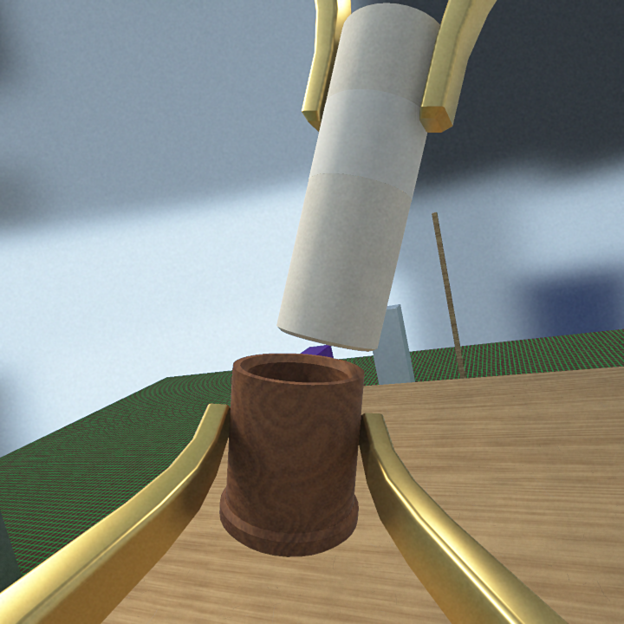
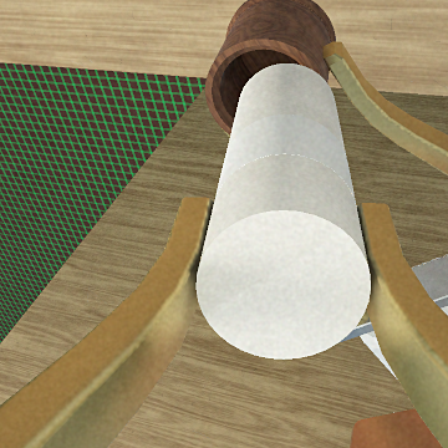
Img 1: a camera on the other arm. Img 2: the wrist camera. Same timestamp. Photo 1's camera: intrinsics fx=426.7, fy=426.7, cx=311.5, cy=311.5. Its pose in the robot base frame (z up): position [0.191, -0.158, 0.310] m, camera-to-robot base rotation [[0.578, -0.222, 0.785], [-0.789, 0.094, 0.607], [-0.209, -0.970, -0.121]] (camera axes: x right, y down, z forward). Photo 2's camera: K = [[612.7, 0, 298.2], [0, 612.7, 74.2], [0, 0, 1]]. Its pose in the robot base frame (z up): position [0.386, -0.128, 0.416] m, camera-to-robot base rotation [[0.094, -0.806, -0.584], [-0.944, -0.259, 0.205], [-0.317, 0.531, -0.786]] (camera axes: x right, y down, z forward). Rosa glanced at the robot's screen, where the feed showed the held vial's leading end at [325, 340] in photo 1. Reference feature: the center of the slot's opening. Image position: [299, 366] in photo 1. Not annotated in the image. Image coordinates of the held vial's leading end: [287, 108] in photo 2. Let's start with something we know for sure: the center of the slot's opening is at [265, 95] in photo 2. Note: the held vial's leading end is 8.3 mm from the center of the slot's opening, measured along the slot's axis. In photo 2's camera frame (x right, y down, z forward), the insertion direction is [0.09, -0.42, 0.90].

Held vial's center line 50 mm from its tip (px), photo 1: [368, 151]
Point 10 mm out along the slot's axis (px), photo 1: [301, 330]
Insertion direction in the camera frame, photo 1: [-0.07, 0.99, 0.10]
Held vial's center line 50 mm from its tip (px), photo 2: [285, 197]
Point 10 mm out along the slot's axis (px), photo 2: [260, 112]
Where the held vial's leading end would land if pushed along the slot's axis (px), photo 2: [290, 95]
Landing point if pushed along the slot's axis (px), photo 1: [323, 371]
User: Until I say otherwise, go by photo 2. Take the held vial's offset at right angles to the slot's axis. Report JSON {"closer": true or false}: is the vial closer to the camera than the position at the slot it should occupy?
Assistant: {"closer": true}
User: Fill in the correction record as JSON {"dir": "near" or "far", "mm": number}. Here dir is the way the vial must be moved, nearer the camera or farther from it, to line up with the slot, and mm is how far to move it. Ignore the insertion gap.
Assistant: {"dir": "far", "mm": 2}
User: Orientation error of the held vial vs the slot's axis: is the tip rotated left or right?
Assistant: Left
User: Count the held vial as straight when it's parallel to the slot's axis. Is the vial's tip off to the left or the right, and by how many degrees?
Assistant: The left, 3.7°
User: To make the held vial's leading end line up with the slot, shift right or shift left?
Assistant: Left
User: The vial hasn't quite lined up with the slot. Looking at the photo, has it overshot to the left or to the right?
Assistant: It has overshot to the right.
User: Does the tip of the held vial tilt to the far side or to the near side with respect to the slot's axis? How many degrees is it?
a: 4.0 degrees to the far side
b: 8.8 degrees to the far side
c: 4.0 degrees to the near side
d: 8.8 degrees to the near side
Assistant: b
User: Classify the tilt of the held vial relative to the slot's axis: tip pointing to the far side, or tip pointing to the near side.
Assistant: Far side
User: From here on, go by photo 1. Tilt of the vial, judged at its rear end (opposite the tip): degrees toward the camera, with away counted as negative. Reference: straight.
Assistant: -4.1°
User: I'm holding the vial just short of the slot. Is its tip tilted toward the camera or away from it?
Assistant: Toward the camera.
